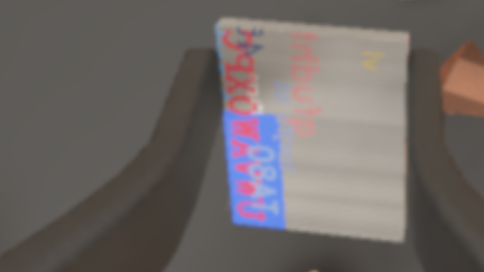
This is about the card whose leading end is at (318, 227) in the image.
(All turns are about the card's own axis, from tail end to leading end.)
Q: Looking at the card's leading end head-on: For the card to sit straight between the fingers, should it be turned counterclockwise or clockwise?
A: Clockwise
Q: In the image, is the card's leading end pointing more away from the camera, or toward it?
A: Away
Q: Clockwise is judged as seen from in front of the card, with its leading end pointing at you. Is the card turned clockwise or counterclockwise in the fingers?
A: Counterclockwise
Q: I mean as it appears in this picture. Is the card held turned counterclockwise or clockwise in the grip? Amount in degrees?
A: Clockwise, 8°
